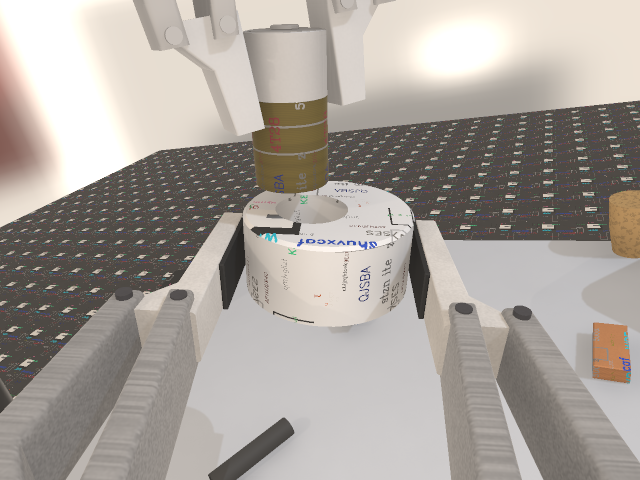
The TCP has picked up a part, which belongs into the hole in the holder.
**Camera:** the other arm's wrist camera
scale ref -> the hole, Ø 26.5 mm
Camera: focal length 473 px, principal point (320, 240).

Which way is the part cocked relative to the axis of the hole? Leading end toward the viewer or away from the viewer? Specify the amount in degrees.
0°
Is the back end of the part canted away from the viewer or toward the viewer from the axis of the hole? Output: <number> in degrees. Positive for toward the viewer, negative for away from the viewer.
0
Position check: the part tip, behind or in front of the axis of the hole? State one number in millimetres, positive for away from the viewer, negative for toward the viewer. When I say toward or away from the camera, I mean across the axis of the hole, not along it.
2.8
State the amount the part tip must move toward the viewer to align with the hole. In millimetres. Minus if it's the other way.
2.8
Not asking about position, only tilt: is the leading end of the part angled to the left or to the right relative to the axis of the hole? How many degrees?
2° right
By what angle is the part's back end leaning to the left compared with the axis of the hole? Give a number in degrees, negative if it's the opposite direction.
2
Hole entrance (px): (311, 208)
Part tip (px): (292, 181)
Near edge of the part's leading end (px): (291, 194)
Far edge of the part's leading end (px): (293, 169)
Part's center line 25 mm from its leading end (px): (288, 110)
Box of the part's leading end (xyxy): [256, 169, 328, 194]
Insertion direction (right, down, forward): [-0.02, 0.89, 0.45]
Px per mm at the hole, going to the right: 2.7
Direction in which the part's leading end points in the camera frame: [0.02, 0.89, 0.45]
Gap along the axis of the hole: 9.5 mm
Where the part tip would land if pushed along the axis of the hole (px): (292, 205)
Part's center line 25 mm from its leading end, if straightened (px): (291, 110)
